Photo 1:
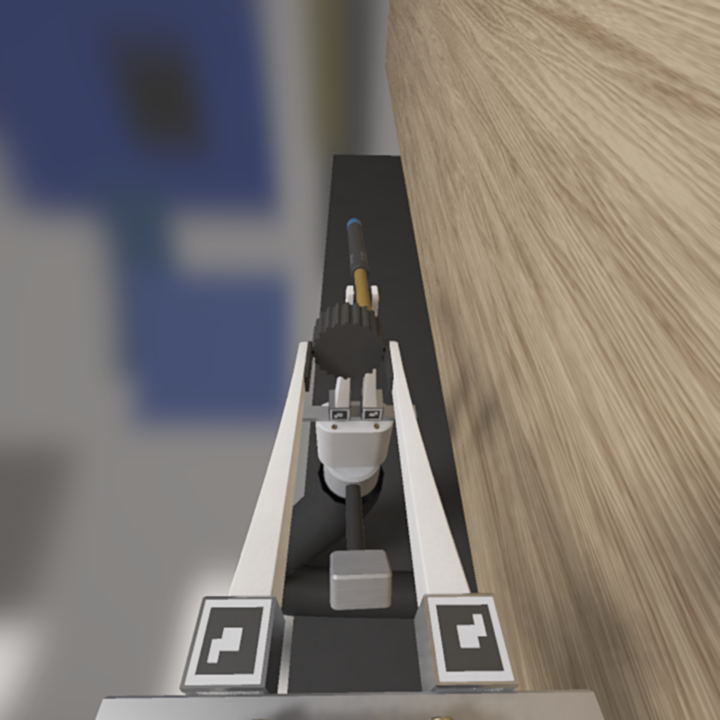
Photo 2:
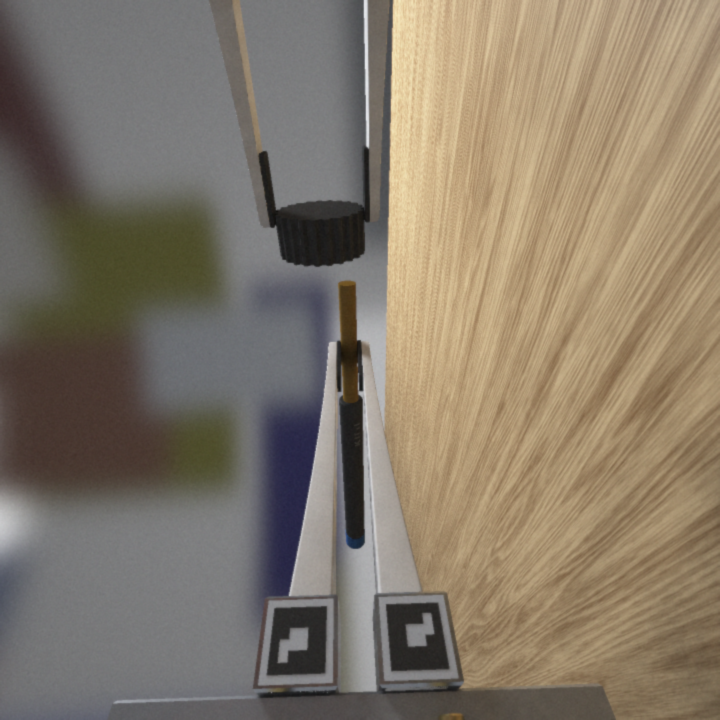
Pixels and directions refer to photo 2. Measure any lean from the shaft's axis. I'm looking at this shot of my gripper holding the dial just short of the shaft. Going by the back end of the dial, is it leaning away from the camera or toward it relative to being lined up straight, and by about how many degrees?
Toward the camera, 5°

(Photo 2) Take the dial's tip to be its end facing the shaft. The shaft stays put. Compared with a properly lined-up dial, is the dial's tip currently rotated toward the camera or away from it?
The tip is rotated 5° away from the camera.

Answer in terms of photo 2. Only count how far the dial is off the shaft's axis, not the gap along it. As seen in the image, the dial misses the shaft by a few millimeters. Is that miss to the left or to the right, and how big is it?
To the left, 9.1 mm

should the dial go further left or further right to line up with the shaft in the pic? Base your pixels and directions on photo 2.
further right
